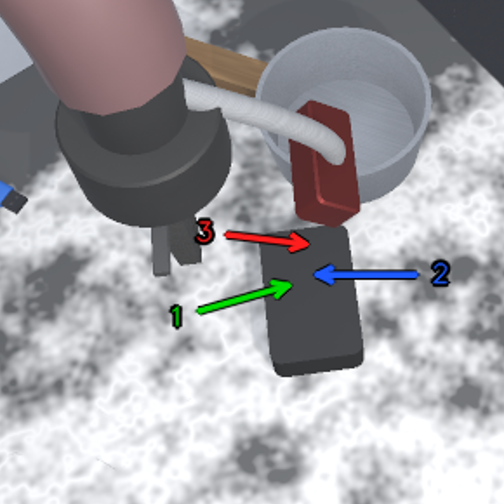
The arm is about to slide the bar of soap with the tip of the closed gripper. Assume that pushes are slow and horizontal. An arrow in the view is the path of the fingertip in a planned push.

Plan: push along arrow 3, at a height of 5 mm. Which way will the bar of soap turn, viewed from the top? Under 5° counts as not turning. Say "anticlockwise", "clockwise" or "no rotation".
clockwise
